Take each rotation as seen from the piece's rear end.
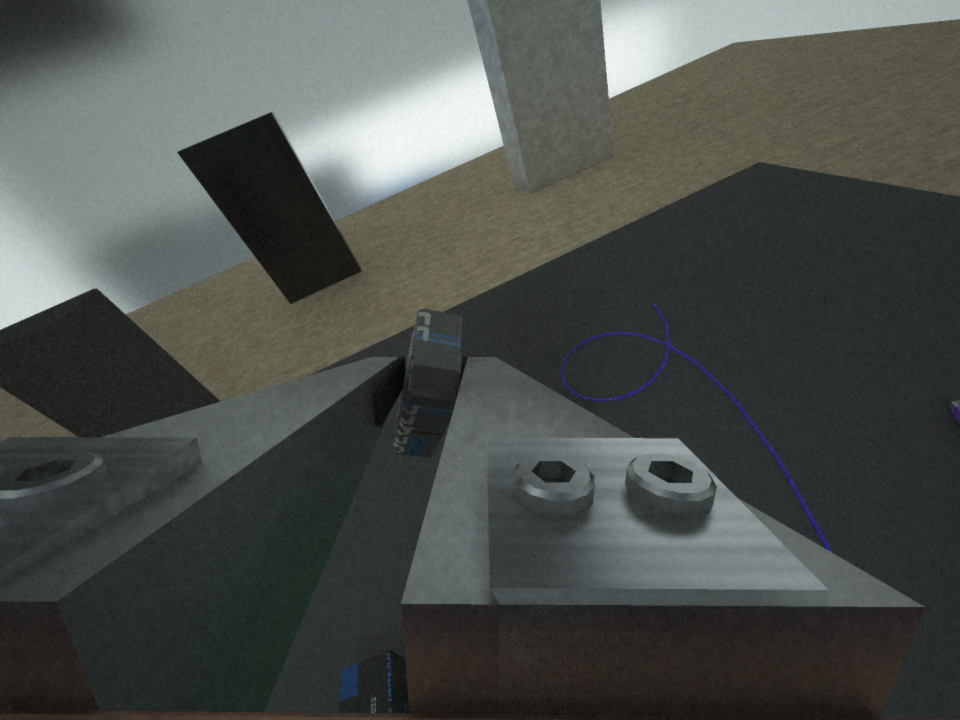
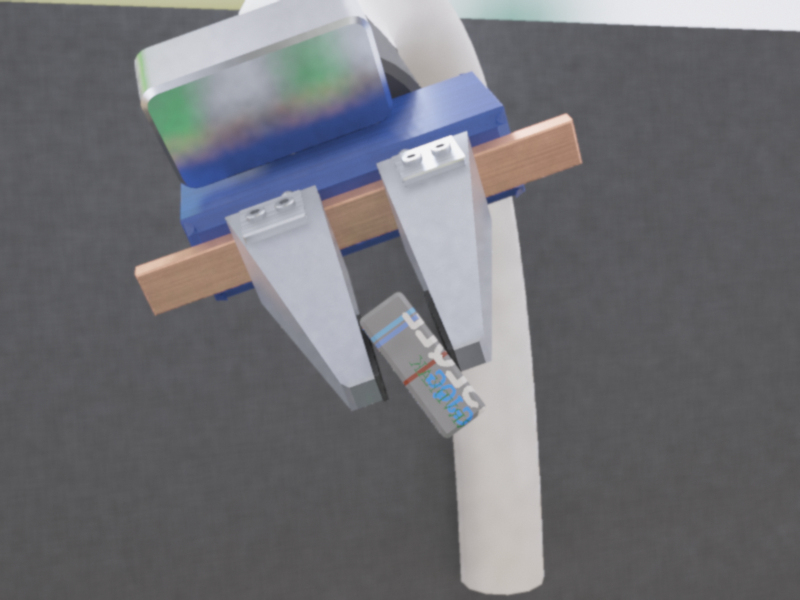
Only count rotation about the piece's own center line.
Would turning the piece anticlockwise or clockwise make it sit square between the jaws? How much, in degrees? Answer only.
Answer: 17° anticlockwise

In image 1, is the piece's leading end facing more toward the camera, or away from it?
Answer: away

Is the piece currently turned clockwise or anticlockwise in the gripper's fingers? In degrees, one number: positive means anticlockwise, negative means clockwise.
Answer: -17
